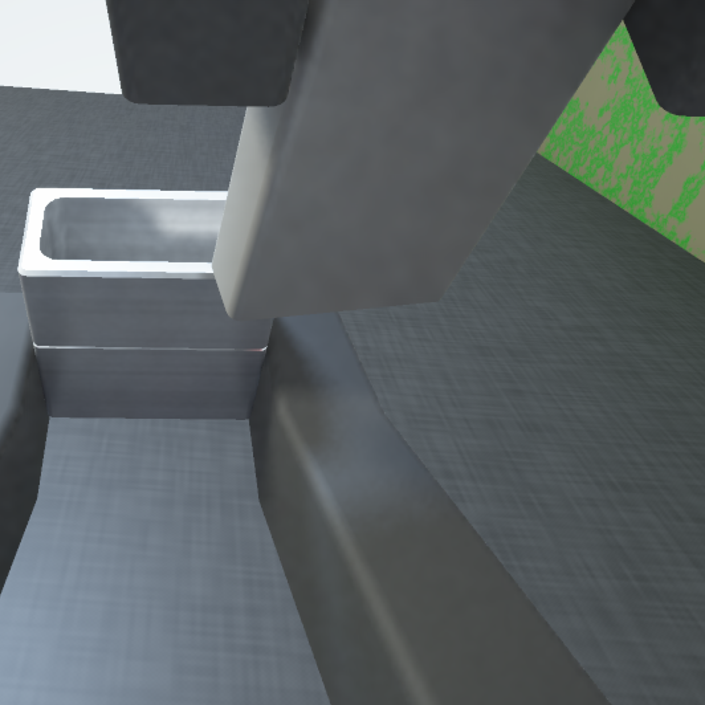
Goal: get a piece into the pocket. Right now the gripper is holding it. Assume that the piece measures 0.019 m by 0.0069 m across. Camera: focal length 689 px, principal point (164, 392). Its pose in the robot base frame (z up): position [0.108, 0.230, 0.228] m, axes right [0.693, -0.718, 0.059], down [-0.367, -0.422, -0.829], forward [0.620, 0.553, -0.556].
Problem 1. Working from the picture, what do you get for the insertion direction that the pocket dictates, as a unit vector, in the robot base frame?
[0.28, 0.23, -0.93]

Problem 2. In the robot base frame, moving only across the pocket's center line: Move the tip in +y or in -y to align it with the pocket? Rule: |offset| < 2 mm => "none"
+y

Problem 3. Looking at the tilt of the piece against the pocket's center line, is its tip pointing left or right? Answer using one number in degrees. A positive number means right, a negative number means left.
-4.6

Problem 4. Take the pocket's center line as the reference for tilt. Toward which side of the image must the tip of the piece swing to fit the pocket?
Right

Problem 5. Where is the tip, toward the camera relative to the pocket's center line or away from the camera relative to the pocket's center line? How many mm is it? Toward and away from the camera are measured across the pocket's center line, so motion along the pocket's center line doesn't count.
toward, 7.0 mm

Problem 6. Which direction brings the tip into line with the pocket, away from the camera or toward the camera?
away

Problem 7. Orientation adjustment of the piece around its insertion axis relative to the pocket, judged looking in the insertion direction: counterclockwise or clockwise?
clockwise

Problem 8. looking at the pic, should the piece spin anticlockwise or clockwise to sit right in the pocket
clockwise

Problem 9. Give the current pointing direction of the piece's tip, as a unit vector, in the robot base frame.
[0.24, 0.30, -0.93]

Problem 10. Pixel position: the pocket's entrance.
(152, 229)

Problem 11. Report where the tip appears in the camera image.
(325, 284)

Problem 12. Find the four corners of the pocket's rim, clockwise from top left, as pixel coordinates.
(46, 196), (258, 200), (265, 263), (36, 259)

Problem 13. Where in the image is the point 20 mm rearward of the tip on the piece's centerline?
(424, 56)

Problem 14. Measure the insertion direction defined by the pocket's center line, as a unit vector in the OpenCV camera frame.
[-0.03, 0.57, 0.82]

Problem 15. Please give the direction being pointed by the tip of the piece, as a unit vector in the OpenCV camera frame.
[-0.10, 0.56, 0.82]

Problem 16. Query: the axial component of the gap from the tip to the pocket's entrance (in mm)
2.7 mm

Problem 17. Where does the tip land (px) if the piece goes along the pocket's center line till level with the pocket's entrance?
(319, 305)

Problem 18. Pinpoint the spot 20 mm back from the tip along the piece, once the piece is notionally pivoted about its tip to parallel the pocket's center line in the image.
(397, 51)

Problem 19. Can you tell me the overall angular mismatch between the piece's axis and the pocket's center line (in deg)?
4.6°
